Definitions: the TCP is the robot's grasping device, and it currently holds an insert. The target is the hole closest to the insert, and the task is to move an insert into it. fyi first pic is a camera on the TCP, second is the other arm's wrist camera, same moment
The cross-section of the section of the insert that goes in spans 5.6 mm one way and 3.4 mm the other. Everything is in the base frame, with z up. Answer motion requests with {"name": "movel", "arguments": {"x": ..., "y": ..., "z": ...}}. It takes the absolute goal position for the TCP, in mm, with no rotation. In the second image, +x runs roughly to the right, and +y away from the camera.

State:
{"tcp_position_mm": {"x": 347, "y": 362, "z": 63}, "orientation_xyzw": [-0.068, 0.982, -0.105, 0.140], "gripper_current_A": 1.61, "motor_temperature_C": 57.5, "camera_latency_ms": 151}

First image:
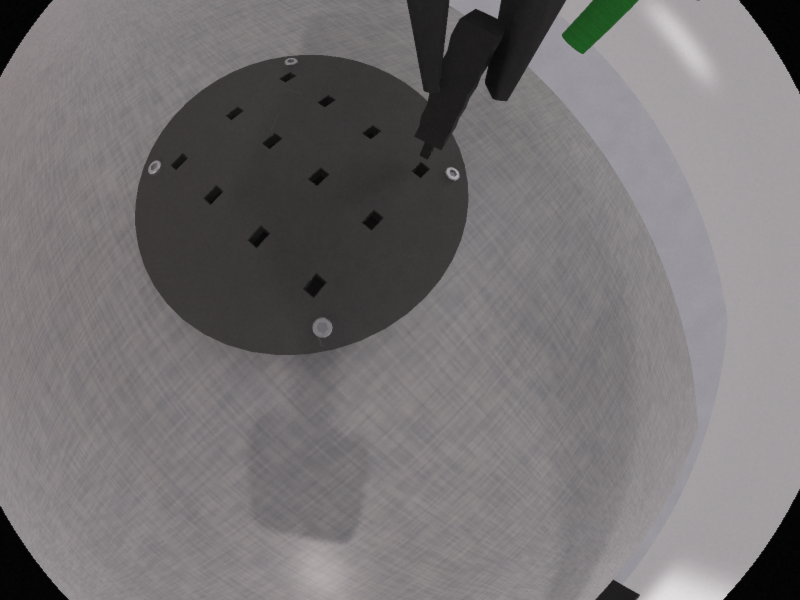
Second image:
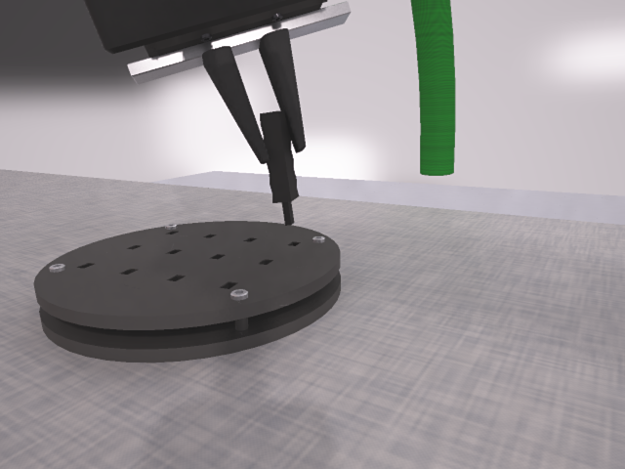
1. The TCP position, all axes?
{"x": 347, "y": 362, "z": 63}
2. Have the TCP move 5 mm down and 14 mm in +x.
{"name": "movel", "arguments": {"x": 361, "y": 362, "z": 58}}
